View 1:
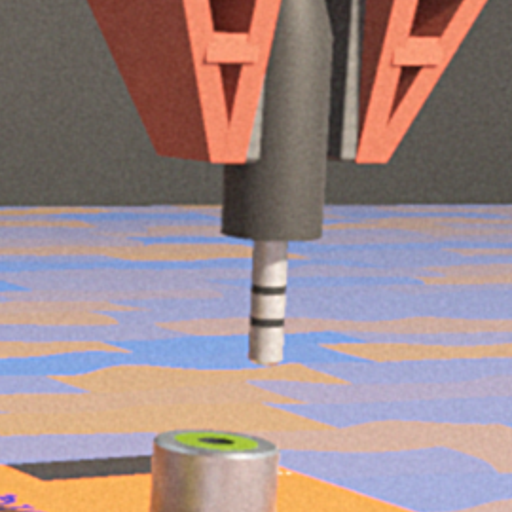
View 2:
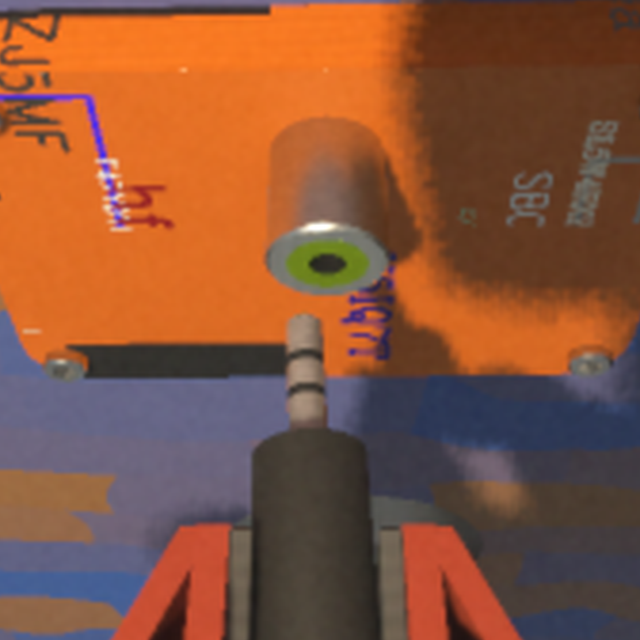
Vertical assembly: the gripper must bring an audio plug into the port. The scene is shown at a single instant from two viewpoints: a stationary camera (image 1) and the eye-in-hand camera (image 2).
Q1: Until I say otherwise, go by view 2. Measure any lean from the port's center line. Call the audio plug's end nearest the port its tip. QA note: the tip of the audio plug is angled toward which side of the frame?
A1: Left
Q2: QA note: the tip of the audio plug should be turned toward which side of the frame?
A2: Right
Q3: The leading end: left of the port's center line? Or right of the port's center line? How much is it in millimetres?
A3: 2 mm left
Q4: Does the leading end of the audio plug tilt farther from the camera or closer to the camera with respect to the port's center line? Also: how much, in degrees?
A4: 1 degree farther
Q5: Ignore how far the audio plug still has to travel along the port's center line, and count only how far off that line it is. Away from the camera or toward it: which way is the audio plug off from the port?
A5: toward
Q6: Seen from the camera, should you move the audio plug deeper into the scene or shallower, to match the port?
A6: Deeper
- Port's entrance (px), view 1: (216, 441)
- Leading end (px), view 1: (264, 363)
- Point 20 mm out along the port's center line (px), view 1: (227, 260)
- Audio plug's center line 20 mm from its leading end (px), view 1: (273, 178)
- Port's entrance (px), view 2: (327, 263)
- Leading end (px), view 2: (304, 320)
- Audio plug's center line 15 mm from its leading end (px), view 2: (309, 466)
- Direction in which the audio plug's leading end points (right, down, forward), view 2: [-0.04, -0.71, 0.70]
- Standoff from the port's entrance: 9 mm
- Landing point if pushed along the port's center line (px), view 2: (304, 240)
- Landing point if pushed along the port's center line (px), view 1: (259, 448)
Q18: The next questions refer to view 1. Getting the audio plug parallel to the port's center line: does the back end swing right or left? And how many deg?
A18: 1 degree right
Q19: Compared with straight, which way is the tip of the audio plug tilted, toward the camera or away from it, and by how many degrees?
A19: Away from the camera, 3°
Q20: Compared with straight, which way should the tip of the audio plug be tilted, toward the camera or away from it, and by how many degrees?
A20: Toward the camera, 3°
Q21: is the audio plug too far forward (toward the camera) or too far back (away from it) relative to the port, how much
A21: too far forward, 2 mm
